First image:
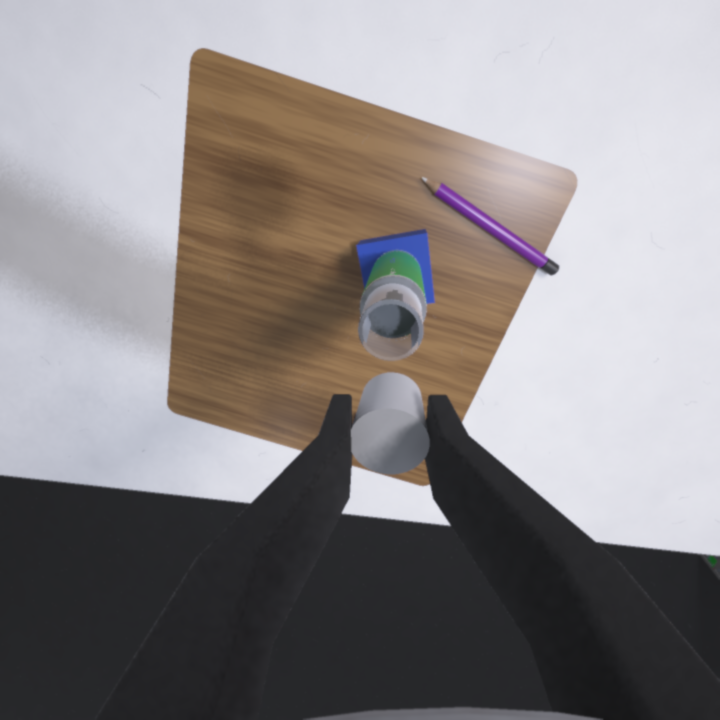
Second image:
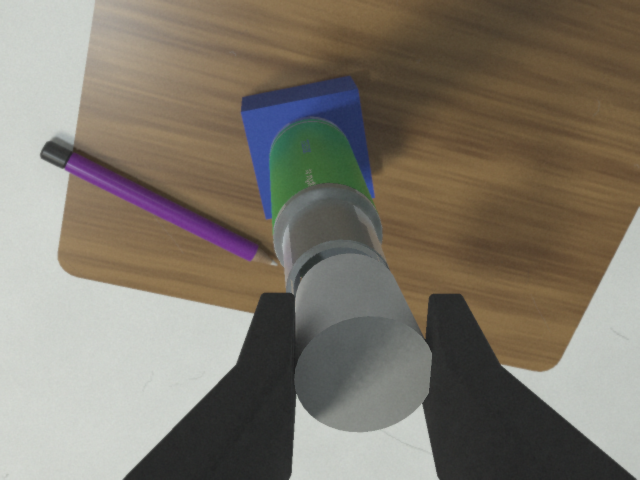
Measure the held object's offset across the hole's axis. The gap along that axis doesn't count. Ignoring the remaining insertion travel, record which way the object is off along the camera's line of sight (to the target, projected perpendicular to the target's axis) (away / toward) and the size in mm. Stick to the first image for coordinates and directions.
Away, 14.1 mm

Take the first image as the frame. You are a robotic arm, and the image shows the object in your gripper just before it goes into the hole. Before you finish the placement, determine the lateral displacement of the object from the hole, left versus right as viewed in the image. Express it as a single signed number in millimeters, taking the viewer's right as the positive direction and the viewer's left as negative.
+2.6 mm
